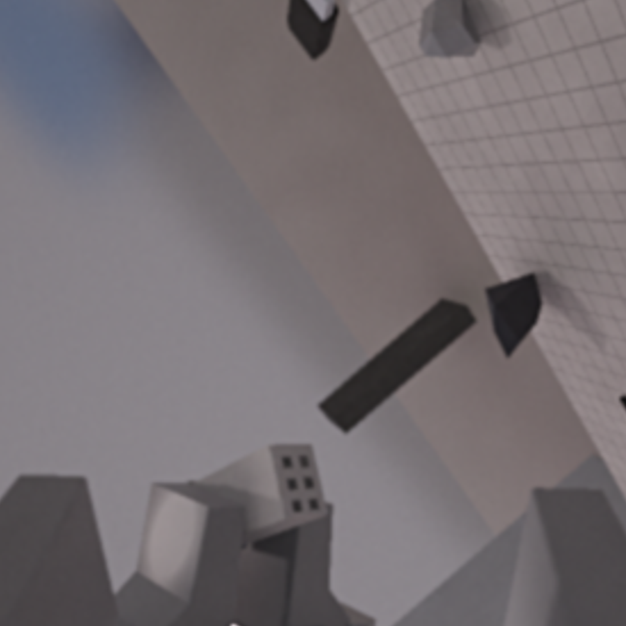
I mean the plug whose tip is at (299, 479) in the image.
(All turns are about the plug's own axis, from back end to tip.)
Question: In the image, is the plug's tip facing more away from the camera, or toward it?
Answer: Toward

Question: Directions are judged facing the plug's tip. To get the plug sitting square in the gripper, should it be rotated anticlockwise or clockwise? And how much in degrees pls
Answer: Clockwise, 4 degrees
